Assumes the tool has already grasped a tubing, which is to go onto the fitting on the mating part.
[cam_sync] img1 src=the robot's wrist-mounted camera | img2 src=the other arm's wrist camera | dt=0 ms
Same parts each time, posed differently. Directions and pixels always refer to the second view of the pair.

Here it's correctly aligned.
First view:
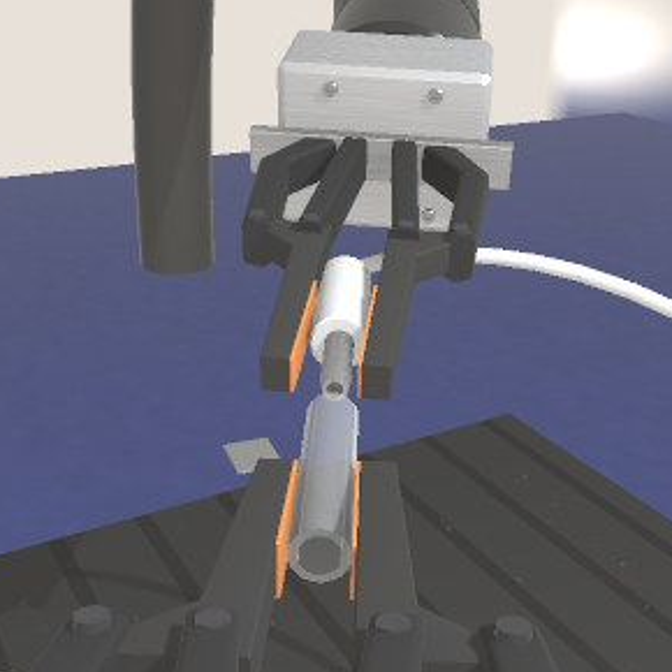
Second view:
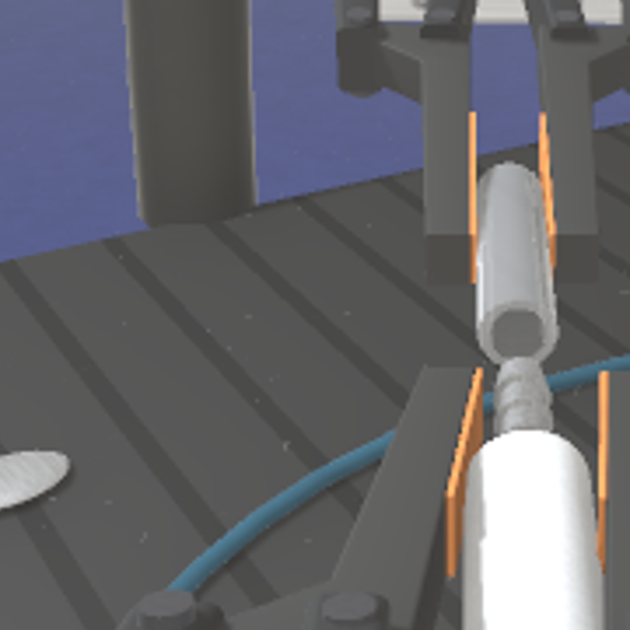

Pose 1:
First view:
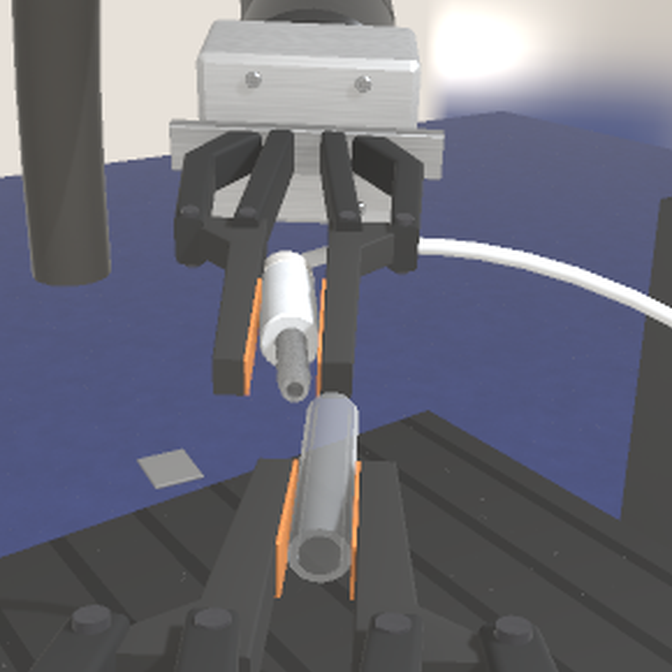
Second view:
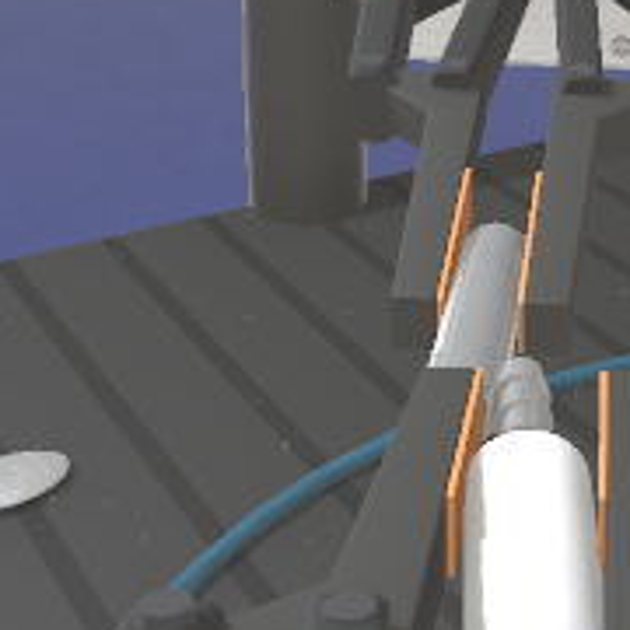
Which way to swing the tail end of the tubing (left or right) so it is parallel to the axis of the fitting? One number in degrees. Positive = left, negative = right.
7
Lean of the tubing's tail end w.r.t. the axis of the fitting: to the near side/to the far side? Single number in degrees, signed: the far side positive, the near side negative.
1
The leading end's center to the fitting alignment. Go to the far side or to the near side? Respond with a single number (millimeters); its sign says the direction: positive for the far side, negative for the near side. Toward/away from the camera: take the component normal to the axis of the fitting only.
-5.3
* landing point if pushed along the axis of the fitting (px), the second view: (459, 414)

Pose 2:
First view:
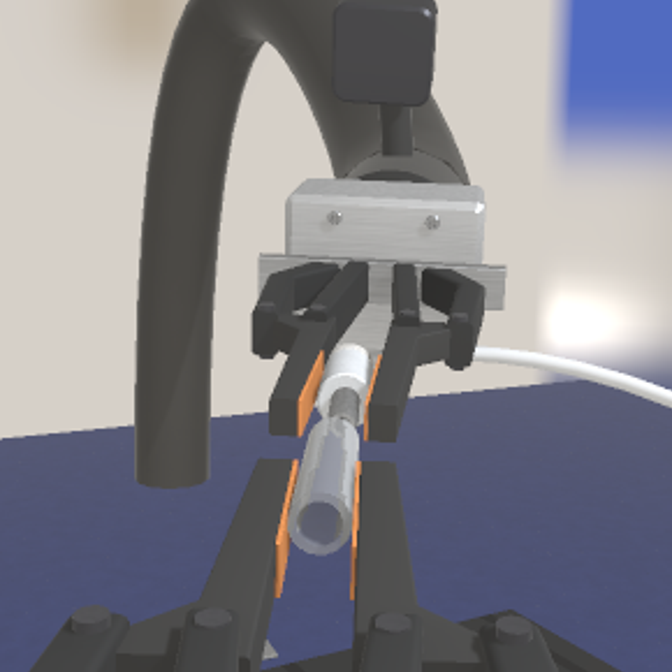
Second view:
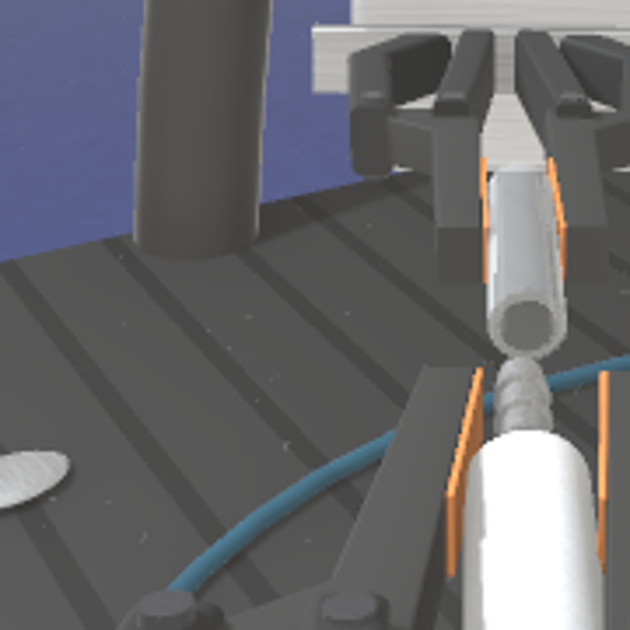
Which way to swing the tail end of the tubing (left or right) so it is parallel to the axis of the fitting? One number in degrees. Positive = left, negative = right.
0
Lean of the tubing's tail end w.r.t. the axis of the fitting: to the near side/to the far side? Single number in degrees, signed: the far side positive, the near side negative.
1
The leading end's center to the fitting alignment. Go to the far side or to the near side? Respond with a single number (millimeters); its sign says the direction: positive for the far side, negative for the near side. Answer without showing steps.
-0.2
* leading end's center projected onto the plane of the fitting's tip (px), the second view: (531, 377)

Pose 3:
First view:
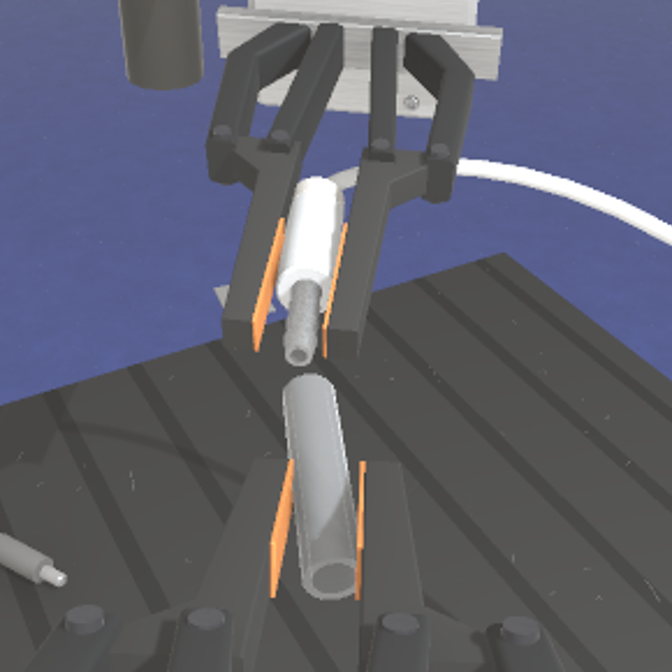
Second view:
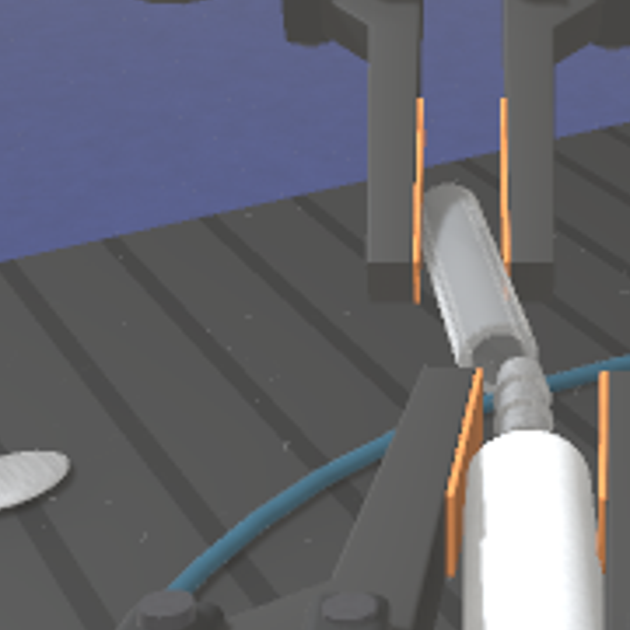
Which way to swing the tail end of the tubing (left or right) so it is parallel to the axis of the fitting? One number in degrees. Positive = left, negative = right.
-9
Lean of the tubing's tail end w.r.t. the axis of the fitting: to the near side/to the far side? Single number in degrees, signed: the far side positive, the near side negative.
-1
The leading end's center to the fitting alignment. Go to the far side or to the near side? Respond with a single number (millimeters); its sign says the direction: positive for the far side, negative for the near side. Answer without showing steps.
-2.4
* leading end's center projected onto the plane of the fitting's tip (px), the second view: (499, 394)
